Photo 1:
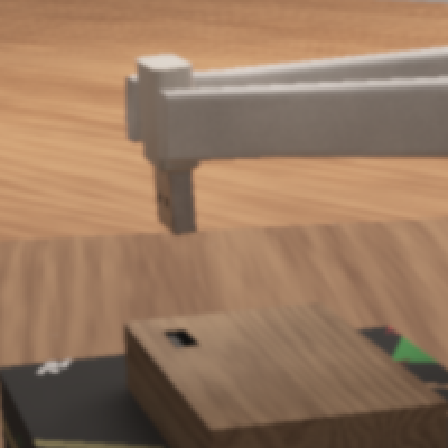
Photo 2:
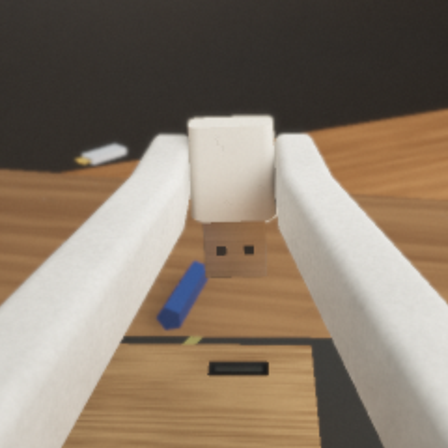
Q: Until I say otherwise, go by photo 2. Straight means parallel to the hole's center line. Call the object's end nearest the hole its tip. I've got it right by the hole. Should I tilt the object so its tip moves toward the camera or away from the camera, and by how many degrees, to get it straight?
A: Tip away from the camera, 3°
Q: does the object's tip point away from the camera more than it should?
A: no
